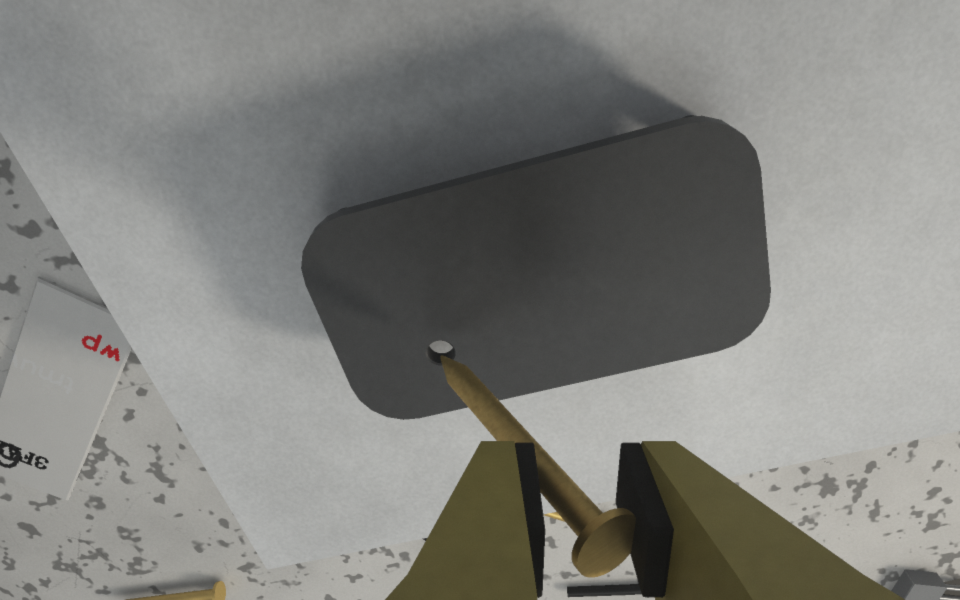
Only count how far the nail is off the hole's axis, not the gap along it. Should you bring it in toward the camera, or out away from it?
Out away from it
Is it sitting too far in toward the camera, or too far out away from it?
Too far in toward the camera
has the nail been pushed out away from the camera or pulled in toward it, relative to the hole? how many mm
pulled in toward the camera, 2.2 mm
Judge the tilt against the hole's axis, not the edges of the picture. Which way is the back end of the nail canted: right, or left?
It's canted right.
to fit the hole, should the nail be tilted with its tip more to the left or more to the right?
right
